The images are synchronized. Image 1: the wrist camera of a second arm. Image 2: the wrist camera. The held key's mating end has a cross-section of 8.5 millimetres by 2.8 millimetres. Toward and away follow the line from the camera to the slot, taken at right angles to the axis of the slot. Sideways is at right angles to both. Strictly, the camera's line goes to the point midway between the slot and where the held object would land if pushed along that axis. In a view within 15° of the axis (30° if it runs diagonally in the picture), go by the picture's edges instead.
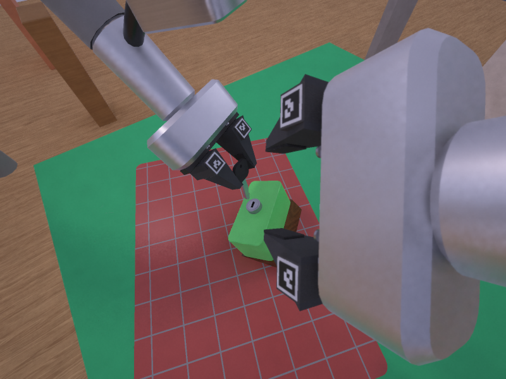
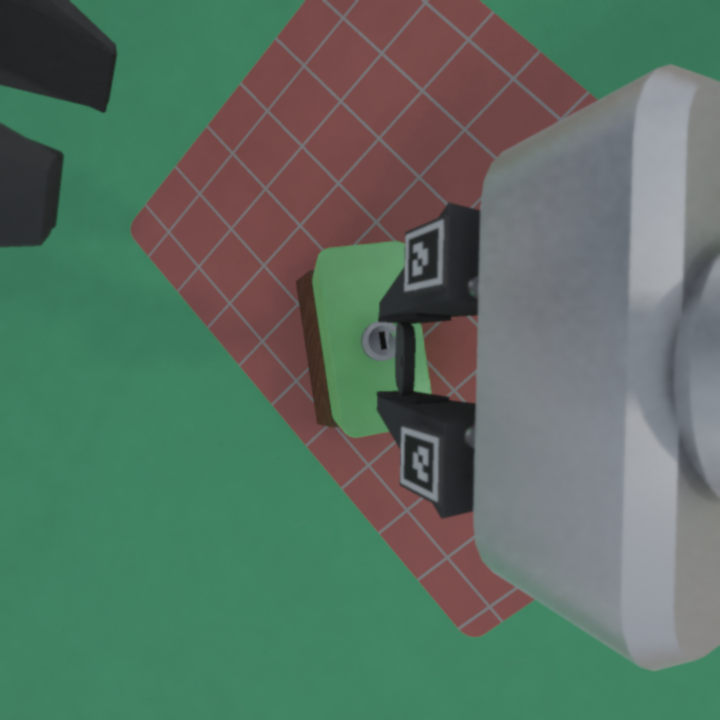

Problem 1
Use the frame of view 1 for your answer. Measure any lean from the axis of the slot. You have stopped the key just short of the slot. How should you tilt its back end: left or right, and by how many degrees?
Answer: Left, 15°
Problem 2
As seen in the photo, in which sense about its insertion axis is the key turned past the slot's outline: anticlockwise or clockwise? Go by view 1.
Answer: clockwise
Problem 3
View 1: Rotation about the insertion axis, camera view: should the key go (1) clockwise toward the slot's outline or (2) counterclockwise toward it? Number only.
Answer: 2
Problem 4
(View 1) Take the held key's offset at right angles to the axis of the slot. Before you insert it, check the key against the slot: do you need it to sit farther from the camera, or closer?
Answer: Closer
